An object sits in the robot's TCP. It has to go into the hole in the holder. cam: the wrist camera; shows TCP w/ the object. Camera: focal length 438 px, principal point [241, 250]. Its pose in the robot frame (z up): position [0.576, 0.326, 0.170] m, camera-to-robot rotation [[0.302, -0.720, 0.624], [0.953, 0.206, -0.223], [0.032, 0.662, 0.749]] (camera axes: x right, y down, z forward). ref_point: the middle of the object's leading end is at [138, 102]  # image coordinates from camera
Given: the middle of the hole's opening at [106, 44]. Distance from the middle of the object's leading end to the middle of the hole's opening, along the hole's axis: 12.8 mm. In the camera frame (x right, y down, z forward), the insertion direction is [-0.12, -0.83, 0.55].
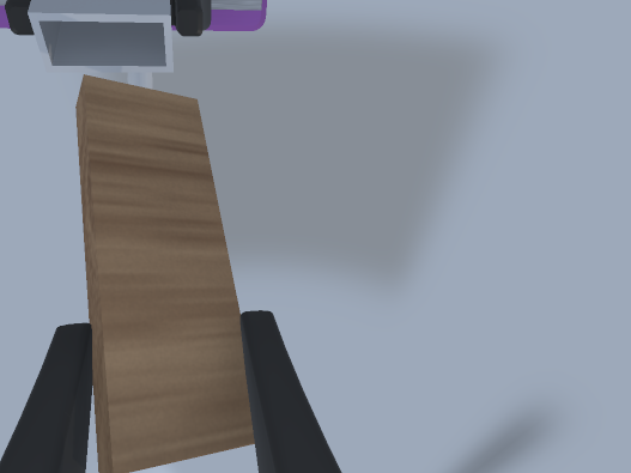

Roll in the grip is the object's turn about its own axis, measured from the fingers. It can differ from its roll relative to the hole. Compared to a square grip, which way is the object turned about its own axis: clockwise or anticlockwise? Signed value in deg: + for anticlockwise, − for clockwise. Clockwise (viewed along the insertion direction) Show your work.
Across its tip, its midline runs from [79, 90] to [189, 112]
Square in the fingers, that would run from [80, 106] to [193, 97]
So it's rolled about 22° clockwise
So: -22

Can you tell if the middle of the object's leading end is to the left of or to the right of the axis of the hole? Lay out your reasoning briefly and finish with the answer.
Tip at [138, 102], hole at [106, 44]
Gap along the axis ≈ 12.8 mm
Pushed straight in, it lands at [138, 72]
Its miss has a component of 33.8 px to the right
Scale that way ≈ 3.91 px/mm
Offset = 33.8 / 3.91 = 8.6 mm
So: Right

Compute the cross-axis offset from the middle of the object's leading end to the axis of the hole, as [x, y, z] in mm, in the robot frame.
[-3.8, -5.4, -8.5]

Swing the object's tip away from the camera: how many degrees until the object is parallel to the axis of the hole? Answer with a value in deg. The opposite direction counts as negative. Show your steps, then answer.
Tip at [138, 102]
50 mm back along its center line: [161, 280]
If it were straight, that would be at [134, 263]
The difference has a component of 19.6 px further from the camera
At about 2.54 px/mm, that's 19.6 / 2.54 = 7.7 mm
Its rear end leans asin(7.7 / 50) = 9° that way, so its tip points nearer to the camera
So: +9

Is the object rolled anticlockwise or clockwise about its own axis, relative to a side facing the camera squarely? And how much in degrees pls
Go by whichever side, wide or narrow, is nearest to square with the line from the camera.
21° clockwise

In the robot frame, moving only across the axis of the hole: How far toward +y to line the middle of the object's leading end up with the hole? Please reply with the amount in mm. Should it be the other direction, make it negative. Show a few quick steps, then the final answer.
Move to the right ≈ -8.7 mm, along [0.43, 0.86, 0.28]
Move further from the camera ≈ -6.5 mm, along [0.01, -0.31, 0.95]
y: -8.7 × 0.86 + -6.5 × -0.31 = -5.5 mm
So: -5.5

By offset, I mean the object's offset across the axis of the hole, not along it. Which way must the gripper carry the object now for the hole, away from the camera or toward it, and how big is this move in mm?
Toward the camera, 6.5 mm.

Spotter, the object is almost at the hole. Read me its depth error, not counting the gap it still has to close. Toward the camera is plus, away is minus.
-6.5 mm

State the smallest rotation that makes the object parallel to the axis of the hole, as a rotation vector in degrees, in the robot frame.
[-4, -10, 4]

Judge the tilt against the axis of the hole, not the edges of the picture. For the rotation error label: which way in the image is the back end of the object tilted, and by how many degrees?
Right, 7°

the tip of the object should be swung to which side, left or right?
right

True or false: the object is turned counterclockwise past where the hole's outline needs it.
False

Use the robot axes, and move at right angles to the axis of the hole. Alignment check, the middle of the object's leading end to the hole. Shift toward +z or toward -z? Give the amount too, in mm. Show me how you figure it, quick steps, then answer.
Move to the right ≈ -8.7 mm, along [0.43, 0.86, 0.28]
Move further from the camera ≈ -6.5 mm, along [0.01, -0.31, 0.95]
z: -8.7 × 0.28 + -6.5 × 0.95 = -8.6 mm
So: 8.6 mm -z

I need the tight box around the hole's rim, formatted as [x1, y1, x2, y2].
[38, 20, 166, 66]

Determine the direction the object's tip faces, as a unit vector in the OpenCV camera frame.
[-0.19, -0.90, 0.38]

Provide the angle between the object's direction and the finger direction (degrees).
25
